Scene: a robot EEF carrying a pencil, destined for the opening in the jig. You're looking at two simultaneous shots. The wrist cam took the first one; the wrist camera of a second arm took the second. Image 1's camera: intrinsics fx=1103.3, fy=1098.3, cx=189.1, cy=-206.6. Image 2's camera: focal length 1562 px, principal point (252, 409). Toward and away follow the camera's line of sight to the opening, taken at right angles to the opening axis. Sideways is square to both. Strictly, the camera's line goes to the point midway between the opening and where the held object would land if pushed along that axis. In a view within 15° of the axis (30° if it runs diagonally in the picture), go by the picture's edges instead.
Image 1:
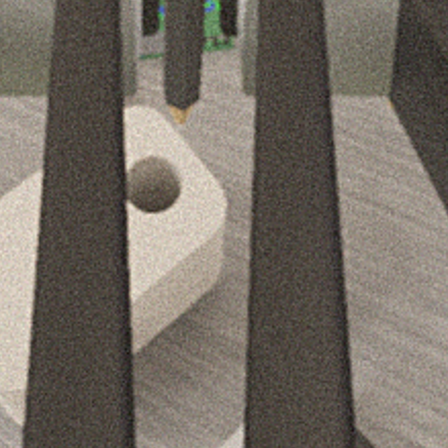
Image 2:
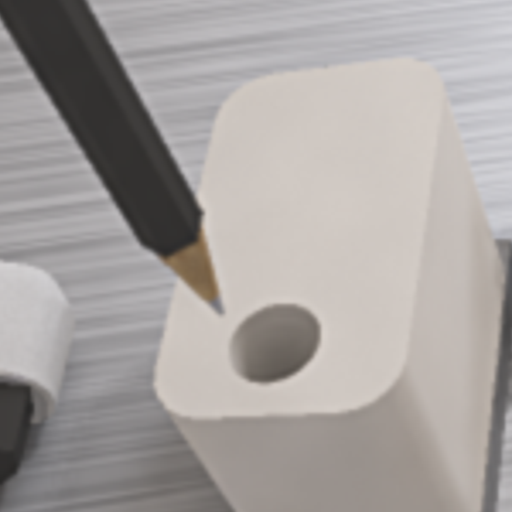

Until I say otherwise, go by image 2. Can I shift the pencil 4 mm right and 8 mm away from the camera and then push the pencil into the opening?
No. Tilt the pencil's rear end 2.8° away from the camera, pivoting on its leading end. Then make that move, and push it straight in.
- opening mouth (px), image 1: (153, 184)
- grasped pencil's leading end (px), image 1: (180, 128)
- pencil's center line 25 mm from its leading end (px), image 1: (182, 75)
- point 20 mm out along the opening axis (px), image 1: (150, 152)
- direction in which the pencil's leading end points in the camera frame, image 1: [-0.02, 0.66, 0.75]
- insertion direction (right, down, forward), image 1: [0.00, 0.62, 0.78]
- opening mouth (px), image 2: (274, 342)
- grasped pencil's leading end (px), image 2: (221, 313)
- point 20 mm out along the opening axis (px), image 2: (224, 250)
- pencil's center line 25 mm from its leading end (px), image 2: (147, 187)
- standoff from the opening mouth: 18 mm
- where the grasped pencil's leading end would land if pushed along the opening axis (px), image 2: (268, 394)
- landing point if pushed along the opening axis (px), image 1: (180, 159)
